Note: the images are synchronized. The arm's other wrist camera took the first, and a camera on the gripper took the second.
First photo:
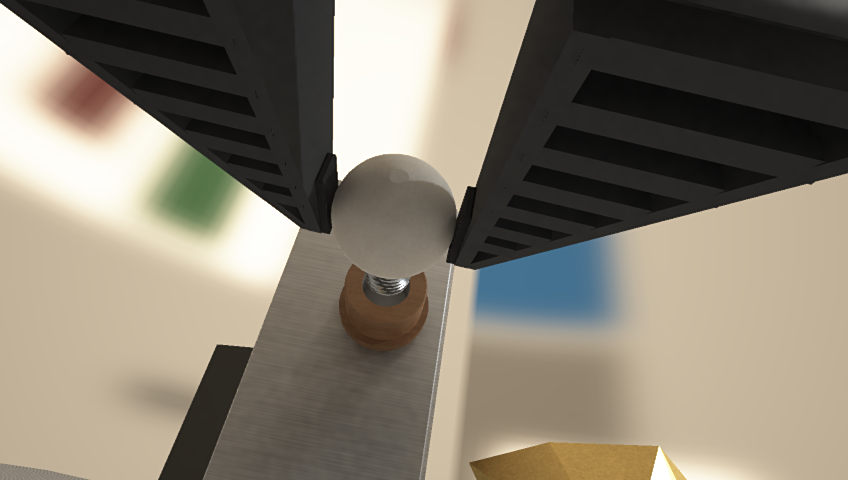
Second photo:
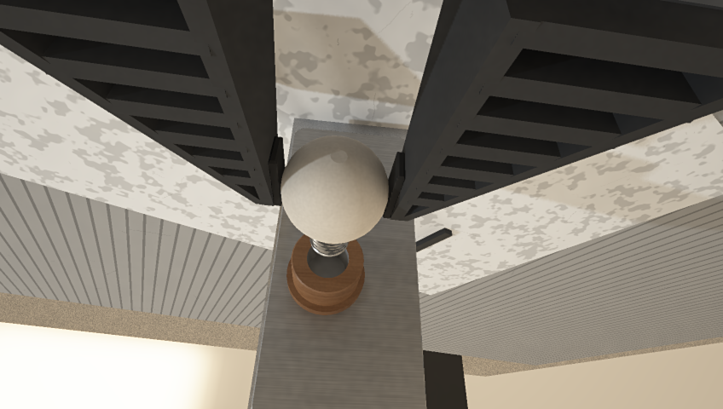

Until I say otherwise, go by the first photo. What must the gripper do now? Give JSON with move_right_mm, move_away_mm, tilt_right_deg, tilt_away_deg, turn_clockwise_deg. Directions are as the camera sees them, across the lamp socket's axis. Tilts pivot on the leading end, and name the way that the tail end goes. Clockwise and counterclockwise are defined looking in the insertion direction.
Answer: {"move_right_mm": 0.0, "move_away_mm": 2.0, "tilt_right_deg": 0, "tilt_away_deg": 0, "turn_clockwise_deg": 0}
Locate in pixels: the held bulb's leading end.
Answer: [387, 276]
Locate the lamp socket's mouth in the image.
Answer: [386, 284]
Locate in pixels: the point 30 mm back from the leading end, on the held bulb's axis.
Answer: [395, 208]
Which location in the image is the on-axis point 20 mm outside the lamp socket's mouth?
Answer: [390, 248]
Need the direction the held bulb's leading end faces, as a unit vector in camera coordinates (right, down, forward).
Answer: [-0.11, 0.52, 0.84]
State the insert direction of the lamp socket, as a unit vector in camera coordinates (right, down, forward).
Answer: [-0.11, 0.52, 0.84]
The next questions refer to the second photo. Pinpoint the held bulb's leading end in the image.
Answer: [329, 239]
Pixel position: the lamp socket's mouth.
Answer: [328, 257]
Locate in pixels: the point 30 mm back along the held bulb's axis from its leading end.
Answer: [336, 182]
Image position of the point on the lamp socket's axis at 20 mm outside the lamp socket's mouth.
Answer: [331, 228]
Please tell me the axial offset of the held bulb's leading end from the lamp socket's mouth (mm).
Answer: 9.1 mm
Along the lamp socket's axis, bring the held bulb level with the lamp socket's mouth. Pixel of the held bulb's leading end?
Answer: [327, 252]
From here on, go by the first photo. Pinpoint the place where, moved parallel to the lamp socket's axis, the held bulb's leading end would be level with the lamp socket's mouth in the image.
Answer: [385, 290]
